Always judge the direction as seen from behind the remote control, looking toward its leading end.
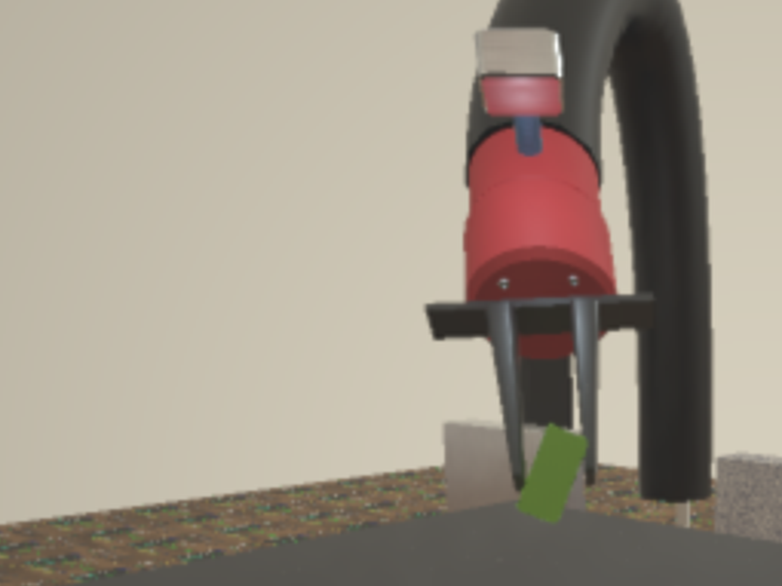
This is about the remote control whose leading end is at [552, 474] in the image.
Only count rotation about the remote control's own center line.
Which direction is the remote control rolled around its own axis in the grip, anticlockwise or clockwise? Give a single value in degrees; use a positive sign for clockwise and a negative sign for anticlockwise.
-26
